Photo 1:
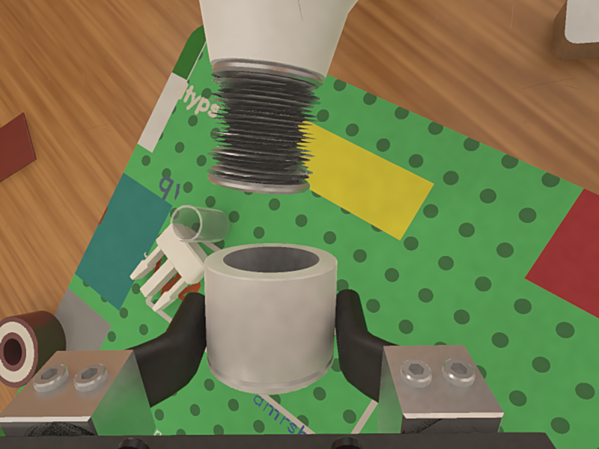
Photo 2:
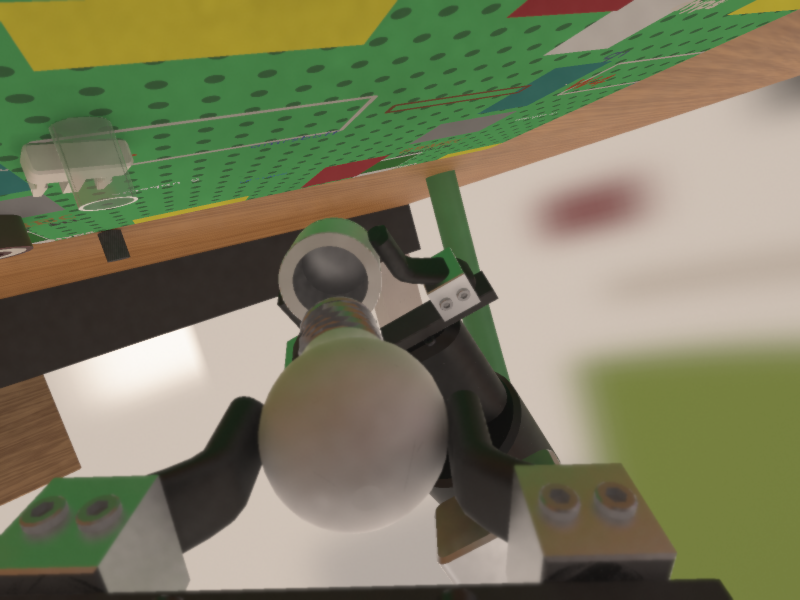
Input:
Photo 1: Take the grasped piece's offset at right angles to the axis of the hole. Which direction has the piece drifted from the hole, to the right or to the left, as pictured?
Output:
It has drifted to the left.
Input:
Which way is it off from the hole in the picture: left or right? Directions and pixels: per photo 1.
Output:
Left
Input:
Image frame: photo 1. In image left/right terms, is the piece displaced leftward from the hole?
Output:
Yes
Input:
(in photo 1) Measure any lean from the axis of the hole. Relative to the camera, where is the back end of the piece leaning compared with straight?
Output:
Toward the camera
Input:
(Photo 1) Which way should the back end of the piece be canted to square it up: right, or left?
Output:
It should be canted left.
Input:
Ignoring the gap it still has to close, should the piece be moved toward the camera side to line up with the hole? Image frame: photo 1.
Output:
No
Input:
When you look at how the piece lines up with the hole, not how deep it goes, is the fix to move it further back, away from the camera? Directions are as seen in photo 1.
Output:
Yes
